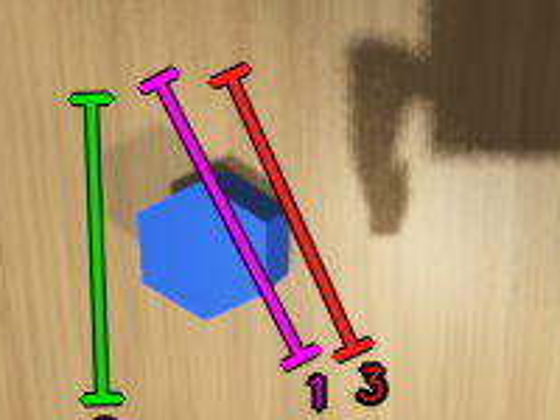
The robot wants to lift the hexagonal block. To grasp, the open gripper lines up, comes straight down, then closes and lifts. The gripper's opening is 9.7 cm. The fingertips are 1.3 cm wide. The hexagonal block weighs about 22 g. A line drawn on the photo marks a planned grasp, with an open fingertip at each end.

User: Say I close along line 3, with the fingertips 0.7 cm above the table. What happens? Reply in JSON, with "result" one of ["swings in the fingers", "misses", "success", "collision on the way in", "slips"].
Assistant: {"result": "slips"}
